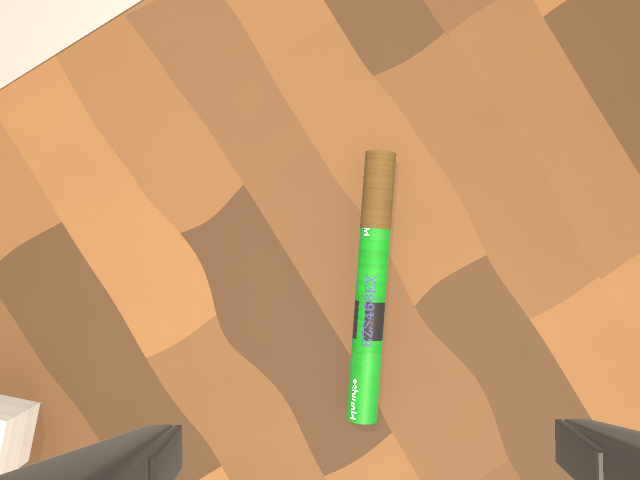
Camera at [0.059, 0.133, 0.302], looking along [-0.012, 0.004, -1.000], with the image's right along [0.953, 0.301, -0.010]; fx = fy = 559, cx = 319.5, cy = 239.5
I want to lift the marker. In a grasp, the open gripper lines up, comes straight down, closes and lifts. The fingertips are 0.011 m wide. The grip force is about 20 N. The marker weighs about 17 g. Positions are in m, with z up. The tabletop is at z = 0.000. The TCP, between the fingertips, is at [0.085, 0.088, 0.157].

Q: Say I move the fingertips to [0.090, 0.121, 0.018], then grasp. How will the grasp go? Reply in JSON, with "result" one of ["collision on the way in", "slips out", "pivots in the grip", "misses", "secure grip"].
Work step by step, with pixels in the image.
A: Open fingertips: [281, 288] and [471, 285]
Their height above the table: 0.018 m
Way in: clear.
Between the pads: nothing. They close 0.002 m short of it.
Answer: {"result": "misses"}

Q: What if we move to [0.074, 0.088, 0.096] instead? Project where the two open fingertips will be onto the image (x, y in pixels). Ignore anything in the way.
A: [197, 377] and [458, 373]

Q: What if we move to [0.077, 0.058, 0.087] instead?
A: [185, 449] and [436, 446]

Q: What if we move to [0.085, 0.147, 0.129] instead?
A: [263, 229] and [575, 223]
